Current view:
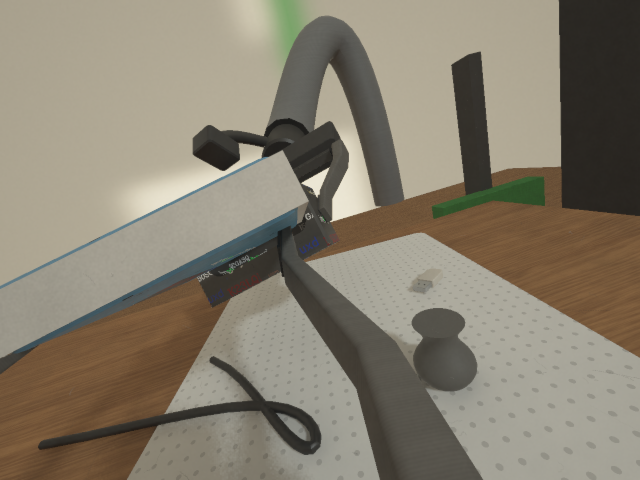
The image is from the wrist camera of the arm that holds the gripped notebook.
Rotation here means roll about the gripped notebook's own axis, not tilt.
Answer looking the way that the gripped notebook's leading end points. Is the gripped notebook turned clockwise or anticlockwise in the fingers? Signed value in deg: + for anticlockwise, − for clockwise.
20
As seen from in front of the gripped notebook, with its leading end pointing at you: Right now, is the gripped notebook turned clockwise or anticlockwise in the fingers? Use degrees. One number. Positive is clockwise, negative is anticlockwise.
20
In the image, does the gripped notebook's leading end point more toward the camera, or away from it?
away
